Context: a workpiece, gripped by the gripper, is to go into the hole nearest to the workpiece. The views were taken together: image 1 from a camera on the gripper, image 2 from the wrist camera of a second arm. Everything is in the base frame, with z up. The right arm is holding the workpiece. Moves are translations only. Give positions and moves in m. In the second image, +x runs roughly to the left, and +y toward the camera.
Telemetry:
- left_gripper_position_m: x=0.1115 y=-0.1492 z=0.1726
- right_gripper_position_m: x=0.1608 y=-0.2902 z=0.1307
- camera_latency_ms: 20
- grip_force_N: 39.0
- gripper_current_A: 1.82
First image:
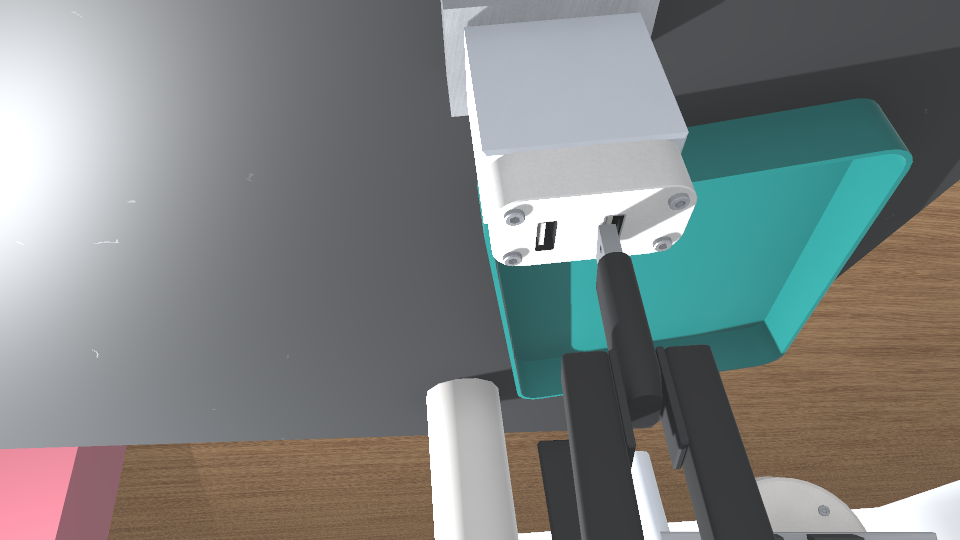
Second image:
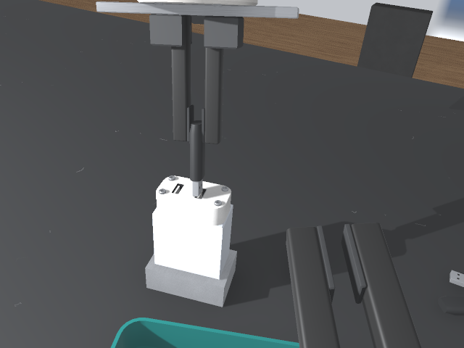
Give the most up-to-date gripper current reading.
1.82 A

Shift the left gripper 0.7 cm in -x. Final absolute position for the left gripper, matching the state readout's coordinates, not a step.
x=0.1045 y=-0.1492 z=0.1726

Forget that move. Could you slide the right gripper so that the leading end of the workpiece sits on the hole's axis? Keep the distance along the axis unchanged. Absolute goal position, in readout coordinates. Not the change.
x=0.1586 y=-0.2922 z=0.1307
